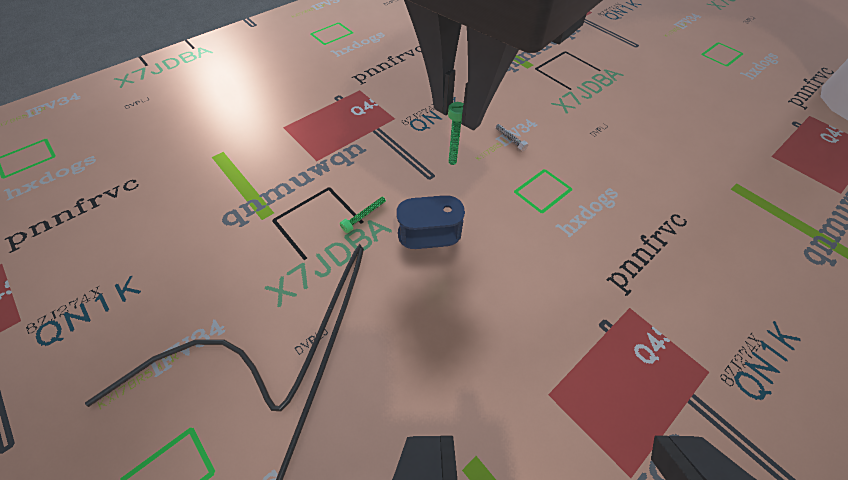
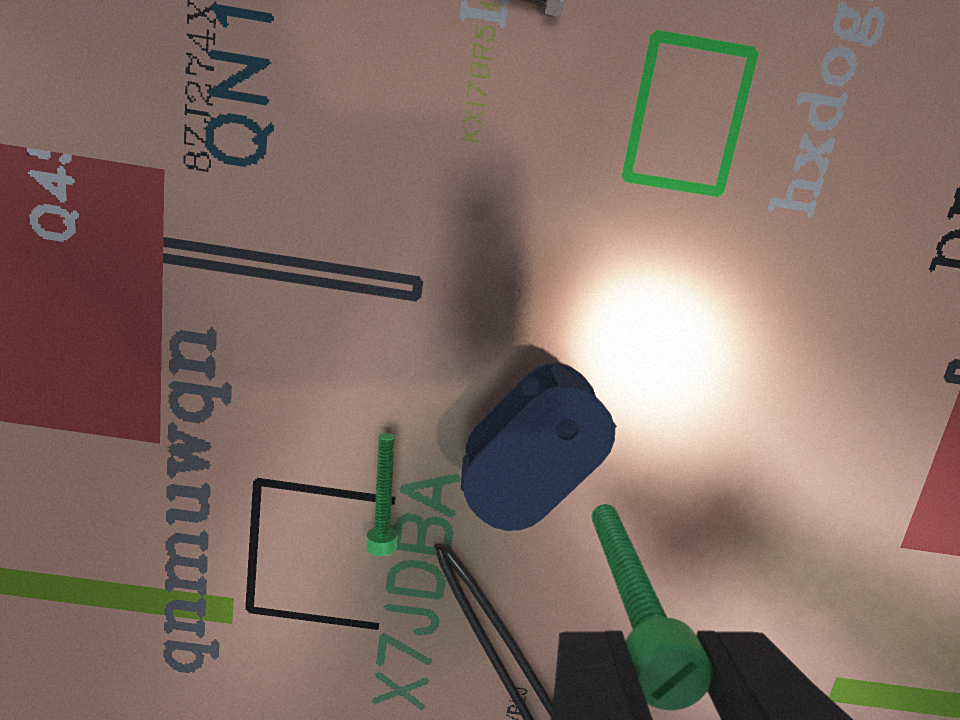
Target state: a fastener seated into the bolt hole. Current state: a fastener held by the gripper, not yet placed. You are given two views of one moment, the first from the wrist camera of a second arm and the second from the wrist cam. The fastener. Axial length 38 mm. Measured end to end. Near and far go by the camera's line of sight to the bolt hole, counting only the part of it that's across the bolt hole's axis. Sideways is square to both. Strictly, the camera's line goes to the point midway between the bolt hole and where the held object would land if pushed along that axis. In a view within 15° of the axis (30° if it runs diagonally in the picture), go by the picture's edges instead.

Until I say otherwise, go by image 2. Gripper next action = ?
It's lined up and straight, so slide it straight in.
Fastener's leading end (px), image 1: (452, 162)
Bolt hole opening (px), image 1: (447, 208)
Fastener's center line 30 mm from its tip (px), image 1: (456, 120)
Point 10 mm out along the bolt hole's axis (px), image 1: (448, 199)
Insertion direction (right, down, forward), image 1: [-0.01, 0.56, 0.83]
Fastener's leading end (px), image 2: (604, 515)
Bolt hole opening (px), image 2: (567, 429)
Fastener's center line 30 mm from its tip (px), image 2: (653, 632)
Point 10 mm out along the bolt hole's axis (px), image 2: (573, 444)
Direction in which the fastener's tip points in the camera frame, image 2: [0.00, -0.24, 0.97]
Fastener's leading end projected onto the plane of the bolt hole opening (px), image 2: (568, 430)
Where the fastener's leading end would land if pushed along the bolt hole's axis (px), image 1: (447, 209)
